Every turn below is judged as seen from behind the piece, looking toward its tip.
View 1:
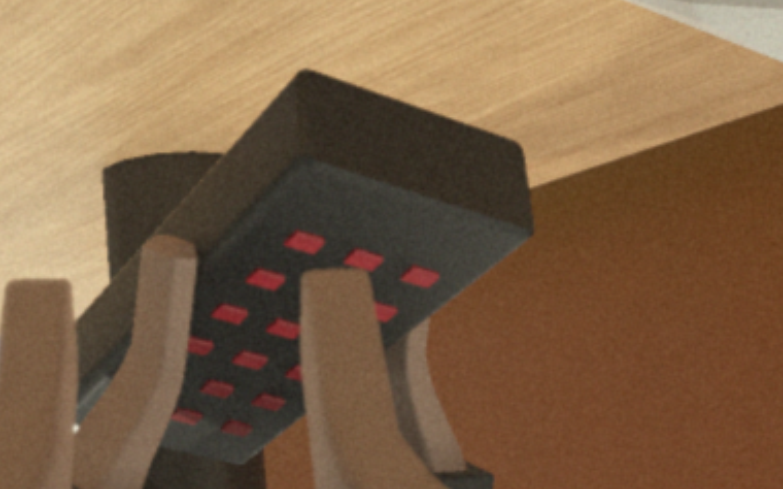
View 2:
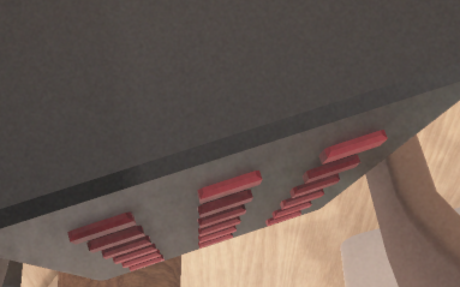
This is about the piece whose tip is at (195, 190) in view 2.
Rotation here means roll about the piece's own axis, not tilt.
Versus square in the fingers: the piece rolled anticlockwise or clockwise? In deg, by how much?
16 degrees anticlockwise

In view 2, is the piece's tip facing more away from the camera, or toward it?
Away

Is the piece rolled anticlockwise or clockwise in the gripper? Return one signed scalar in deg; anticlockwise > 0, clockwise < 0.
16
